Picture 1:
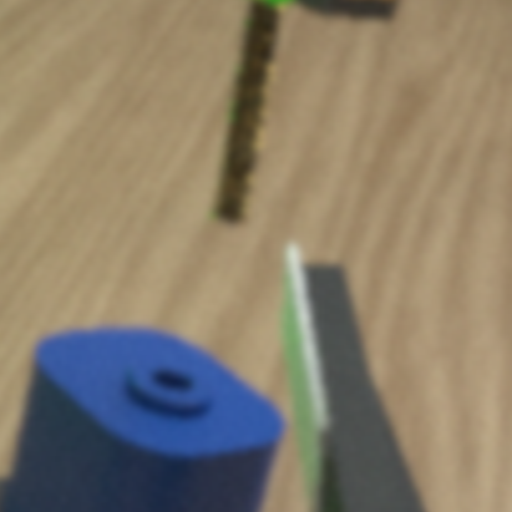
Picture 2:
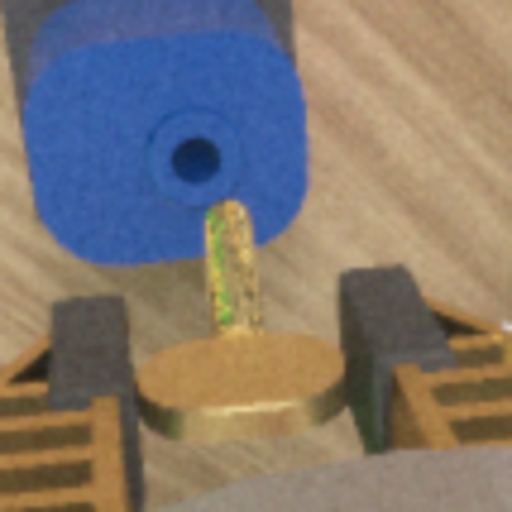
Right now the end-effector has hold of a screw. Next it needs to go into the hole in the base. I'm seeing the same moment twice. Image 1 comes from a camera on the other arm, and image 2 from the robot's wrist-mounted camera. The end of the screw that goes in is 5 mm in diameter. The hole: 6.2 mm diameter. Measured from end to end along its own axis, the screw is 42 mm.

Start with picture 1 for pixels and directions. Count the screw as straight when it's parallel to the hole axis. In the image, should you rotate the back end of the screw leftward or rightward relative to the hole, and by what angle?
Rightward, 4°
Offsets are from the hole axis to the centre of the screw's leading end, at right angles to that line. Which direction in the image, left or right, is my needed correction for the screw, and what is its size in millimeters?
Left, 2 mm
